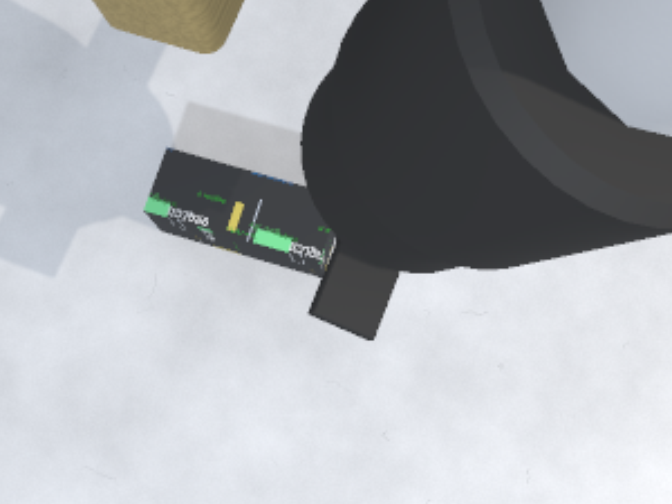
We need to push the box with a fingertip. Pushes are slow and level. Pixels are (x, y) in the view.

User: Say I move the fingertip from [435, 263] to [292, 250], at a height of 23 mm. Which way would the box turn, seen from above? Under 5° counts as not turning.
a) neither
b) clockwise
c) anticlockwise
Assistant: b
